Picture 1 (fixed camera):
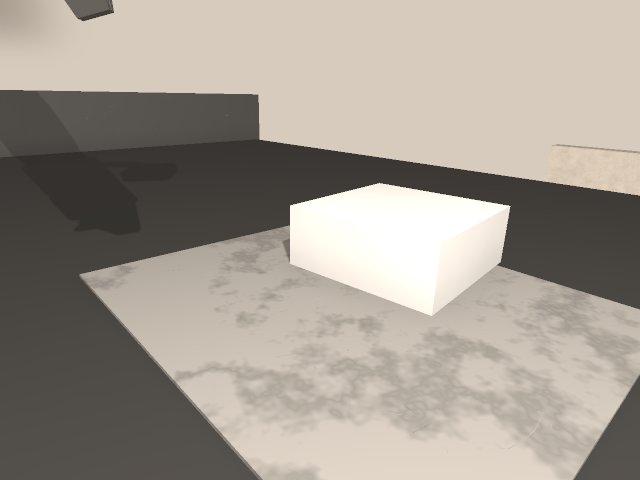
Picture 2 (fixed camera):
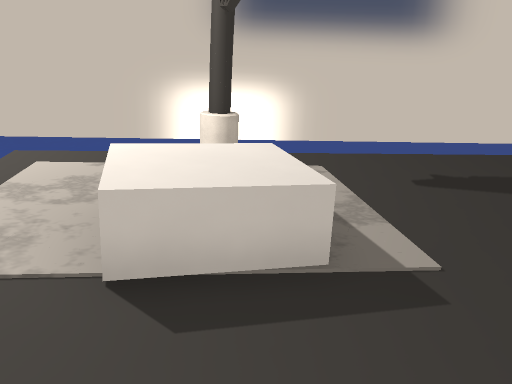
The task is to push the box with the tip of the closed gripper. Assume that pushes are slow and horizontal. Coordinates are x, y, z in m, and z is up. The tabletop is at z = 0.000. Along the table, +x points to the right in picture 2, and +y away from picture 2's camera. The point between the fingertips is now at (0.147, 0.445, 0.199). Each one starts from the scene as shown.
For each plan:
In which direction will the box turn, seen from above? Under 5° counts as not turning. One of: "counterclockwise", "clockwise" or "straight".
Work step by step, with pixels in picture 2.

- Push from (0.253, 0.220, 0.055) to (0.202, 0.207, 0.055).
Center of mass: (206, 196)
Path: (329, 165) to (270, 166)
The line of the push goes through the center of mass.
That leaves almost no lever to turn it.
Answer: straight

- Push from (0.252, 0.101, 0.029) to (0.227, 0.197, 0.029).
Center of mass: (206, 196)
Path: (353, 247) to (299, 200)
Looking along the push, its line passes 0.075 m right of the center of mass.
Pushing on the right turns it counterclockwise.
Answer: counterclockwise
